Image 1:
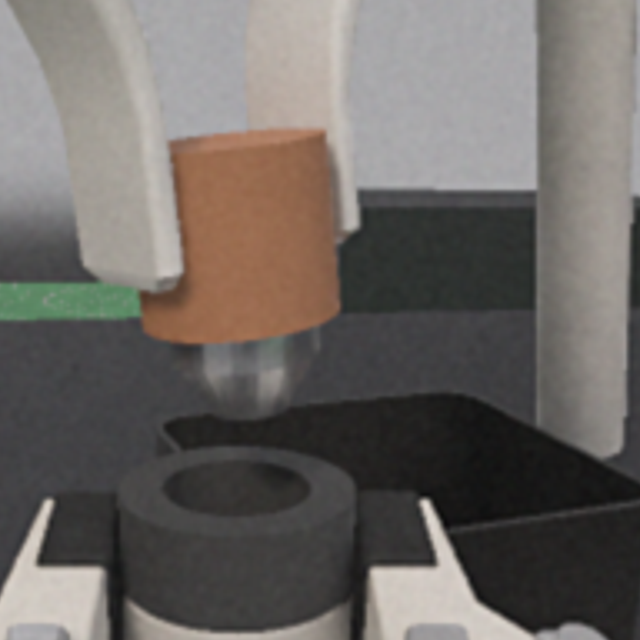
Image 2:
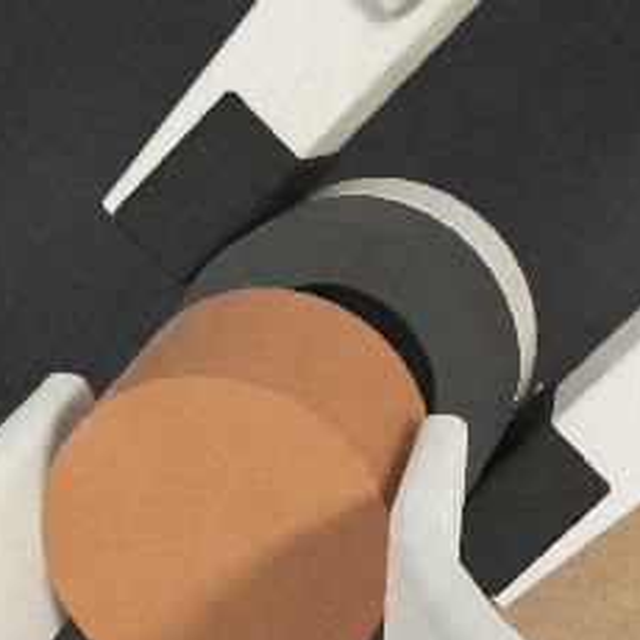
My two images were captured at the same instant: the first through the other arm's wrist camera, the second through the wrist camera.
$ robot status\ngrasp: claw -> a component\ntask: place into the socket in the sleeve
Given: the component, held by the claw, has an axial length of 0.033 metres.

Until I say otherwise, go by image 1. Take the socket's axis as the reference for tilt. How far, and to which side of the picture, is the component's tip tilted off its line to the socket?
5.9° to the right
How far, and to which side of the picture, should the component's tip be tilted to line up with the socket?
5.9° to the left
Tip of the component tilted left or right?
Right
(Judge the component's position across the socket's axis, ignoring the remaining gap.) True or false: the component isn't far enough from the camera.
True
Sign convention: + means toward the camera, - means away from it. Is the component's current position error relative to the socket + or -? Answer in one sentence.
The error is +.
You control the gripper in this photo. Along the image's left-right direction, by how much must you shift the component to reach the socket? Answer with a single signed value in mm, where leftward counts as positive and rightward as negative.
+1.7 mm
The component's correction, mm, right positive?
-1.7 mm
